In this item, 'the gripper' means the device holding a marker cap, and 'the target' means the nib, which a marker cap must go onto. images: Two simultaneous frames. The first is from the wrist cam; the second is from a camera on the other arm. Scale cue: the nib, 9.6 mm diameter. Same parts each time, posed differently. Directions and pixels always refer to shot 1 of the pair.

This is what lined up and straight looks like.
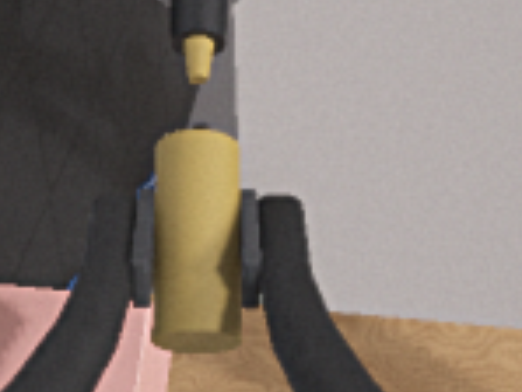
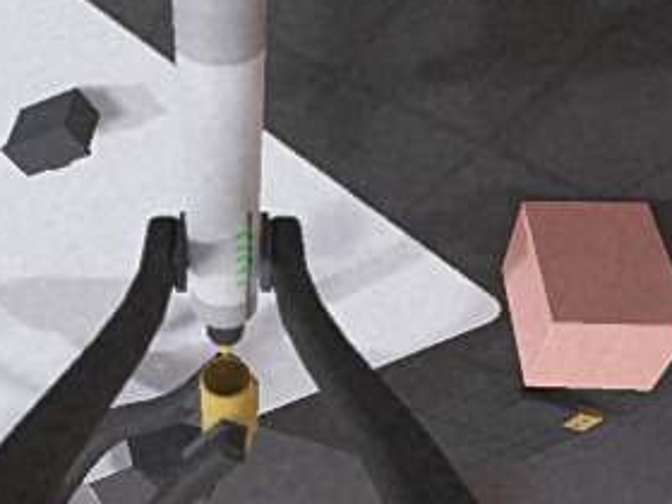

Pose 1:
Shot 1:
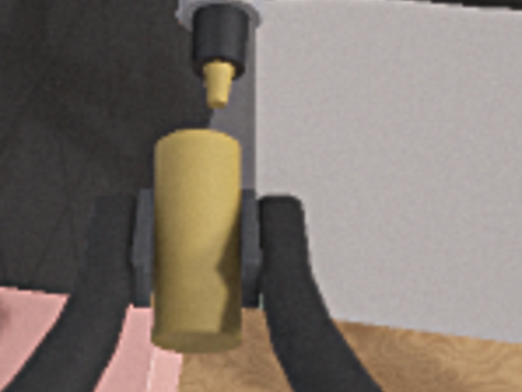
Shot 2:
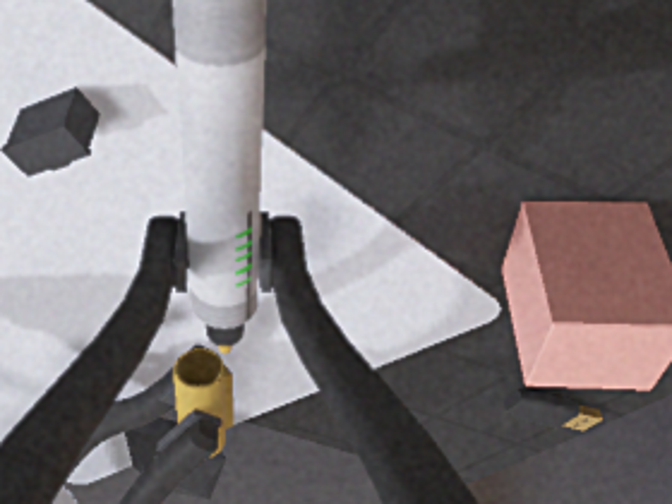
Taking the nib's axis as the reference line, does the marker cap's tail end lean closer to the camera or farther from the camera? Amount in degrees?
0°
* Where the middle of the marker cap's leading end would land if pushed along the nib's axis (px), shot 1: (201,84)
